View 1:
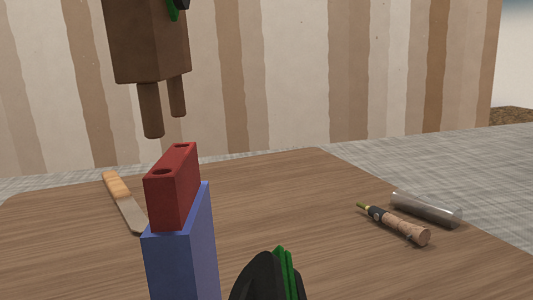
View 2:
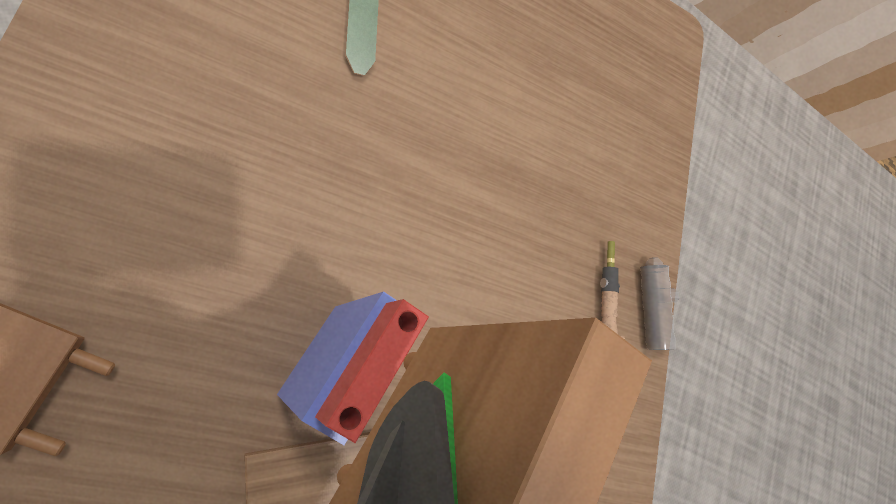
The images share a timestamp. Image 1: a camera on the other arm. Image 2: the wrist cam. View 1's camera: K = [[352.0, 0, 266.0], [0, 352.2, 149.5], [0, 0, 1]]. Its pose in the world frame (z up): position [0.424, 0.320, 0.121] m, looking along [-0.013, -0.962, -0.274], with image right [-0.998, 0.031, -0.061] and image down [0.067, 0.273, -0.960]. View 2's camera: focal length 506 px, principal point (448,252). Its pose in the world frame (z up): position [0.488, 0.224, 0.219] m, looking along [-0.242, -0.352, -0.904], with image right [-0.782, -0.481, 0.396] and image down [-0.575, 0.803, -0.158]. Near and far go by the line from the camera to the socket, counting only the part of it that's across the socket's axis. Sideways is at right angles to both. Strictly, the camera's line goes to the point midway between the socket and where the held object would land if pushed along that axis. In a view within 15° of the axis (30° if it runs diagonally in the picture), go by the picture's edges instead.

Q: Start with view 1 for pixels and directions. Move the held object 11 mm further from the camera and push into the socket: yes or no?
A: Yes. It's already straight, so go ahead.

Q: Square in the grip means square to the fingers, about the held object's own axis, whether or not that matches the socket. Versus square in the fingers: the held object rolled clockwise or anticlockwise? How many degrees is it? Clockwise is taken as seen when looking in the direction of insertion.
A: Anticlockwise, 1 deg

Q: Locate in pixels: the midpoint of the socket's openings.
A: (173,156)

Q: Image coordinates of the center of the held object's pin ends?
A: (168,125)

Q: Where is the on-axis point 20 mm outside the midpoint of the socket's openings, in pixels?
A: (164,93)

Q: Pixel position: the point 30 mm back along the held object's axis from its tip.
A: (152,12)

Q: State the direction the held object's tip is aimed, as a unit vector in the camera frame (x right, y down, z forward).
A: [0.06, 0.96, 0.27]

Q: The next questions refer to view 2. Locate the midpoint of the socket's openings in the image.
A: (380,368)

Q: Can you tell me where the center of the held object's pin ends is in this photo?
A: (381,416)

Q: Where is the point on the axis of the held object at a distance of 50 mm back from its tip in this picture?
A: (481,465)

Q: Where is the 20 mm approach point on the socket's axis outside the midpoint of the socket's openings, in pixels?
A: (405,372)

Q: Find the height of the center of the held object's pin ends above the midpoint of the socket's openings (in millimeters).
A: 12 mm

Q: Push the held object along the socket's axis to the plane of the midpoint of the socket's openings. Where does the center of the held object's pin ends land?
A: (367,409)

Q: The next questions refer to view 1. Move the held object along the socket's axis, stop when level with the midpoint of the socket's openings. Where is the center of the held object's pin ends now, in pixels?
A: (174,166)
